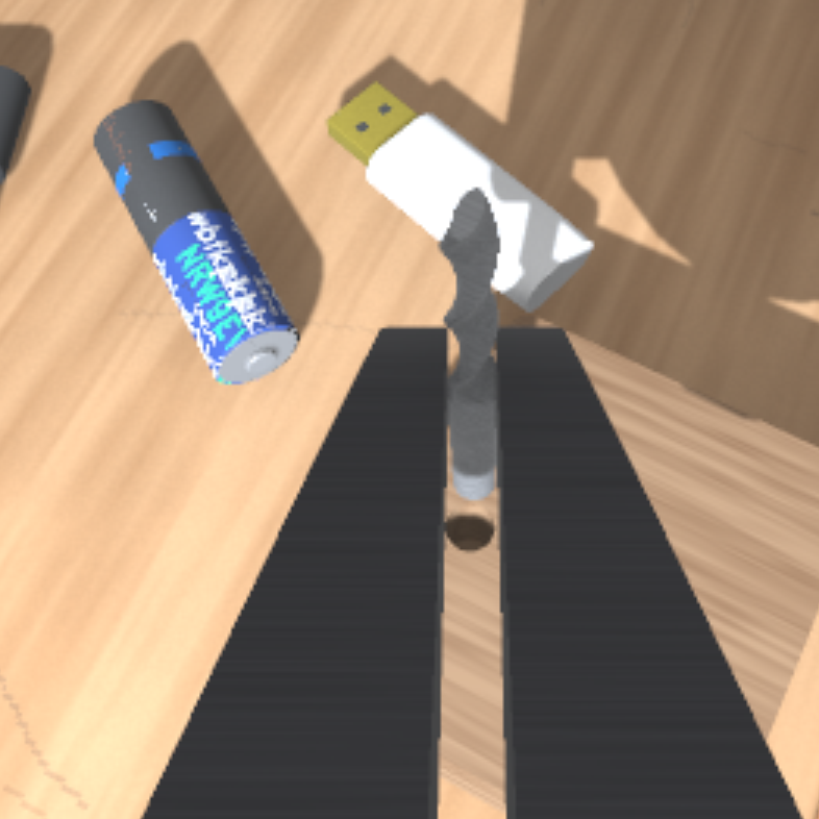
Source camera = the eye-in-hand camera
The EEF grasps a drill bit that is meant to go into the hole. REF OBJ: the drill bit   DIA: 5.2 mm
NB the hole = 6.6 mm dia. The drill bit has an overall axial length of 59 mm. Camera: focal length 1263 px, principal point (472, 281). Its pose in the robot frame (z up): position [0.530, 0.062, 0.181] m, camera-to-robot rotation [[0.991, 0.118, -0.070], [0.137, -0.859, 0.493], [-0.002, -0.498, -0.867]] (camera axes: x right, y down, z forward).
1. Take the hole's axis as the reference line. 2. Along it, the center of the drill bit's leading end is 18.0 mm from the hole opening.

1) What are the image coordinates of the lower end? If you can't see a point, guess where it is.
(474, 481)

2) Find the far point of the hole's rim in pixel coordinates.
(470, 503)

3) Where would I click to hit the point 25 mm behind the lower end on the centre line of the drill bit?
(472, 393)

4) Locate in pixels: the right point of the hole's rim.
(494, 527)

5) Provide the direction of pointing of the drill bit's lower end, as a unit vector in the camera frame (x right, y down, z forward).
[0.01, 0.50, 0.86]

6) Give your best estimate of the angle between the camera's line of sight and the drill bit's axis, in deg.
21.1

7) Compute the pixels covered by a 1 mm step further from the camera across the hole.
7.2

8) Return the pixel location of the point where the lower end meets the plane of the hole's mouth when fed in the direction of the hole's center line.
(474, 529)

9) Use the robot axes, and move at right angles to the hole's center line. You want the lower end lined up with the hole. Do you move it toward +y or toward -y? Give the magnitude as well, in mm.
0 mm

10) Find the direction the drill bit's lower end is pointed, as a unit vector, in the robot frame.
[0.01, 0.00, -1.00]

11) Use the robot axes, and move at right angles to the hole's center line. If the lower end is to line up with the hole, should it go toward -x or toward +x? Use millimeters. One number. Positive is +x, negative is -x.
-1

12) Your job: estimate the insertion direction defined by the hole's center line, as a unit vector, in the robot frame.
[0.00, 0.00, -1.00]

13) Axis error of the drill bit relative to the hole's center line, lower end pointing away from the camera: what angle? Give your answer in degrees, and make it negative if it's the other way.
-0.2

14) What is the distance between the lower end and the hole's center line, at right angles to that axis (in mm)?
1
